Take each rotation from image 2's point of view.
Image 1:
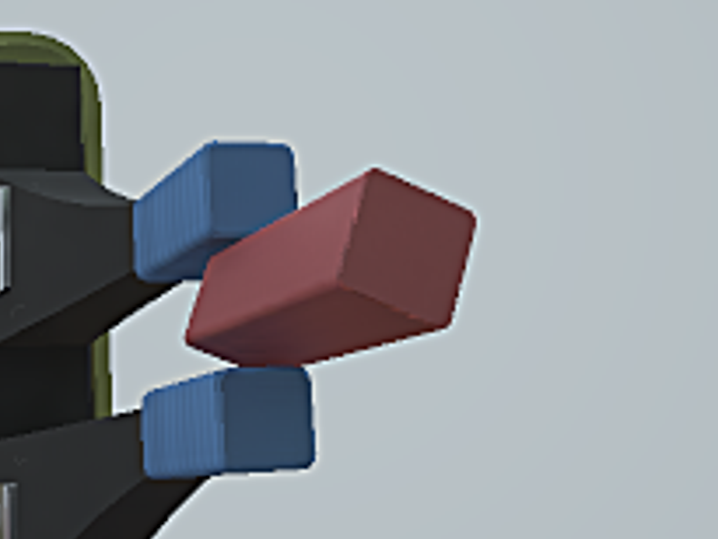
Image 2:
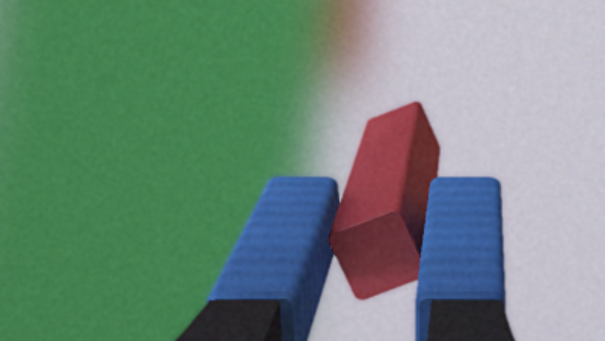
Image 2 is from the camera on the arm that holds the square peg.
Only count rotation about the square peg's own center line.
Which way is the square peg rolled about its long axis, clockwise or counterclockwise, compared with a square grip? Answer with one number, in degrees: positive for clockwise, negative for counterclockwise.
-22

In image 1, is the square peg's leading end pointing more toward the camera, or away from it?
toward
